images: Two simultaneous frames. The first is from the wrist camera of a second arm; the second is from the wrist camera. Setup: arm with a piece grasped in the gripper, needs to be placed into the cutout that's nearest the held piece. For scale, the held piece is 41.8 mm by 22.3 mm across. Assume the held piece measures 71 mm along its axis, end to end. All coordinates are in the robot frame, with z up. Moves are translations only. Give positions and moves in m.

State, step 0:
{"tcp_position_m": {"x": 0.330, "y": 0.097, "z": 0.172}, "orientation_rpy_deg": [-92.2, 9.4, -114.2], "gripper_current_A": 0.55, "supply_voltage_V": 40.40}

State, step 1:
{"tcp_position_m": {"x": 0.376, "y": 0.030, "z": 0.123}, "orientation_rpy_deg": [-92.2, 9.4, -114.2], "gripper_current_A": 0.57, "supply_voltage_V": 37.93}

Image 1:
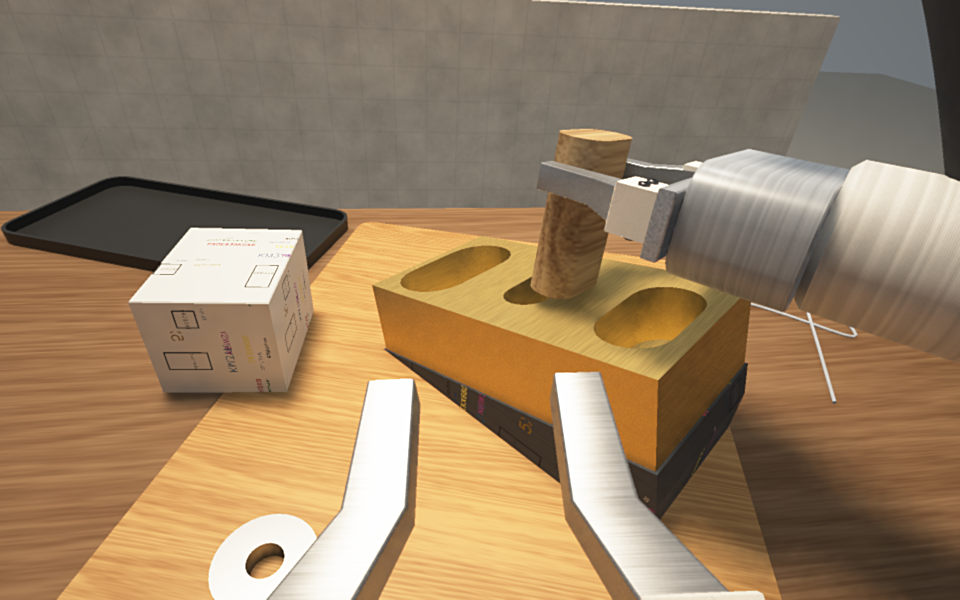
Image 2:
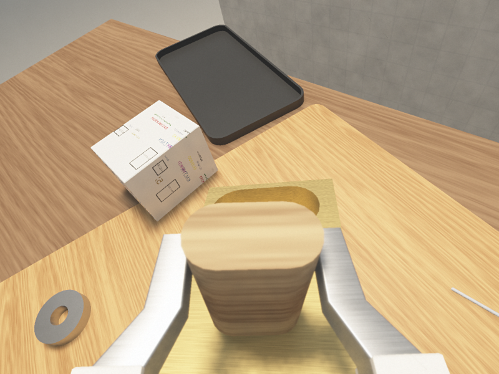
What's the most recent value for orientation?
[-92.2, 9.4, -114.2]
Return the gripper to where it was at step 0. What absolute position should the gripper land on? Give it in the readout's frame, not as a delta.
{"x": 0.330, "y": 0.097, "z": 0.172}
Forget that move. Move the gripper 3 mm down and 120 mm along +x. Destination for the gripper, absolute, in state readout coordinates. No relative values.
{"x": 0.496, "y": 0.030, "z": 0.120}
